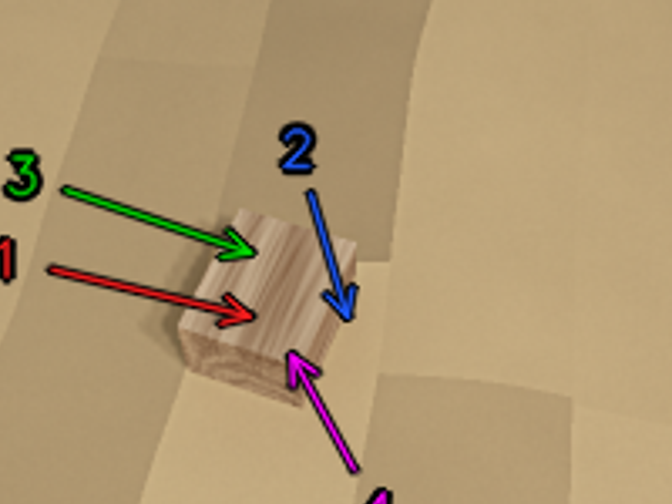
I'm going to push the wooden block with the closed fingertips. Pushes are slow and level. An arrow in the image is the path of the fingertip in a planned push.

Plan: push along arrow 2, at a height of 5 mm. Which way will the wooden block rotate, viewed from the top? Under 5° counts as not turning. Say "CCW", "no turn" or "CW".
CW
